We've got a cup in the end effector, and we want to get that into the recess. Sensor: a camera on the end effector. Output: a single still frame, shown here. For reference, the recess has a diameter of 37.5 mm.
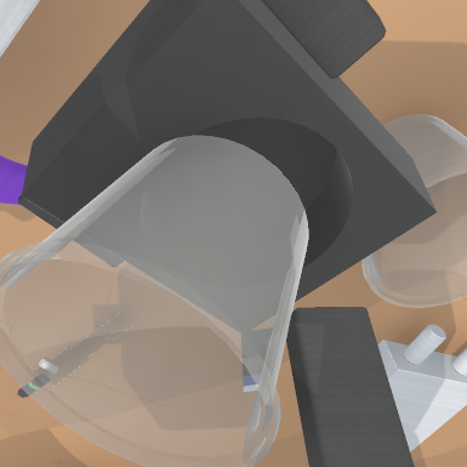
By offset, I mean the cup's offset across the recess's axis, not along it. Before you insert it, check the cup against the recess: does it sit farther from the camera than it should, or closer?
Closer
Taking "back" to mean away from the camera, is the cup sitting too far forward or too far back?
too far forward
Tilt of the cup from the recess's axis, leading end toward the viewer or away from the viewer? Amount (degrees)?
6° away
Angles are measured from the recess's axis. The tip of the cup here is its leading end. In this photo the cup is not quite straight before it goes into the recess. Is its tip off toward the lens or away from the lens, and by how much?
Away from the lens, 6°
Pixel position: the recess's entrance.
(245, 214)
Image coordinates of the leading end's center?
(216, 221)
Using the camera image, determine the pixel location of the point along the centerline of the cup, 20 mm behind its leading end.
(166, 302)
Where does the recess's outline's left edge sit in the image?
(142, 230)
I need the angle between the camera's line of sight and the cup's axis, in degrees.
43
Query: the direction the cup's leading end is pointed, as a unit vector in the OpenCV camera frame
[0.41, -0.71, 0.57]
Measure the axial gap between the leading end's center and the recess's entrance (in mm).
6.7
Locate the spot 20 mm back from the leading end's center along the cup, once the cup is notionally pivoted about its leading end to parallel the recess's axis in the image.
(225, 312)
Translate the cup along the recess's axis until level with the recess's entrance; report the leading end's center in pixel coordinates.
(213, 196)
